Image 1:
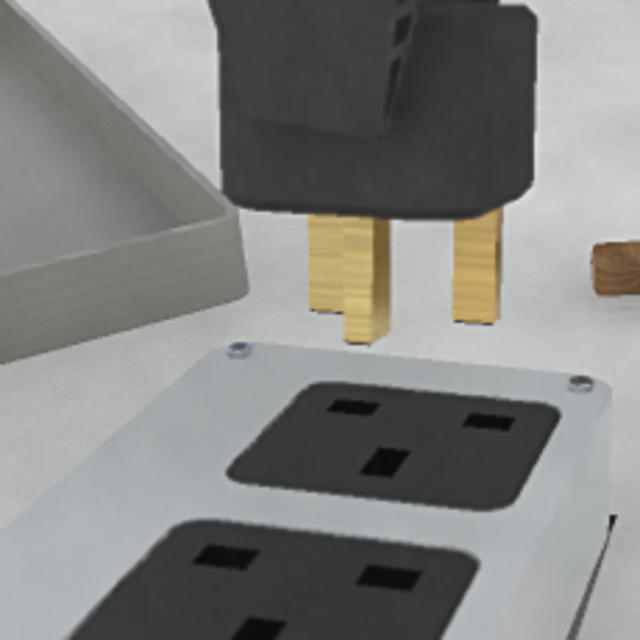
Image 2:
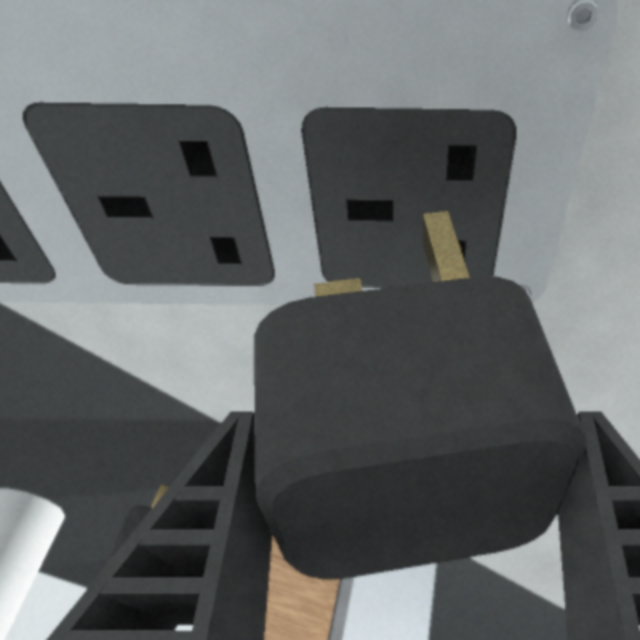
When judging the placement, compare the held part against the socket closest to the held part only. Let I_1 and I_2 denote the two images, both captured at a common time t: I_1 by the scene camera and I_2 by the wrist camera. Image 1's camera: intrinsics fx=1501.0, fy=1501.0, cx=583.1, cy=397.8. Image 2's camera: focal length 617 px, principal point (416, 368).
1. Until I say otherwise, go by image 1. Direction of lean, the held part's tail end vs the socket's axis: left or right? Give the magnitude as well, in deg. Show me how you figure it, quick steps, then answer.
Leading end at (384, 329)
20 mm back along its center line: (385, 188)
If it were straight, that would be at (378, 193)
The difference has a component of 6.3 px right
At about 7.33 px/mm, that's 6.3 / 7.33 = 0.9 mm
Its tail end leans asin(0.9 / 20) = 3° that way, so its leading end points left
Answer: 3° right

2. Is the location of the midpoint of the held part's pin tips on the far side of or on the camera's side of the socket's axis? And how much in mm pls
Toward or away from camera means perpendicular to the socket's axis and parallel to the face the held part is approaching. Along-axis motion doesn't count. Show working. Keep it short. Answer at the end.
Image 1: leading end at (384, 329), socket at (401, 440)
Image 2: leading end at (380, 281), socket at (408, 211)
Let g be the gap along the axis, d the offset away from image 1's camera, and s the offset to the right in image 1
s ≈ -1.8 mm
In image 1 it looks 15.9 mm out along the axis: 0.9 g + 0.44 d = 15.9
In image 2 it looks -4.9 mm across the axis (right is positive): 0.94 d + 0.33 s = -4.9
Solving: g = 19.9 mm, d = -4.6 mm
Answer: 4.6 mm to the camera's side

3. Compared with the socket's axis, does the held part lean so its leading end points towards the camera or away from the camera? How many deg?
10° towards
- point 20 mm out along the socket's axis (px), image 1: (396, 316)
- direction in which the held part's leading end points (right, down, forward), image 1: [-0.04, 0.97, 0.25]
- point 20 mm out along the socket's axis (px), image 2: (407, 283)
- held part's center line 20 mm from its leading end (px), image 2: (397, 370)
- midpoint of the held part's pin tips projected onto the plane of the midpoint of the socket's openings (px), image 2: (383, 209)
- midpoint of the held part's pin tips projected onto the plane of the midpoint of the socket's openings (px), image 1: (389, 454)
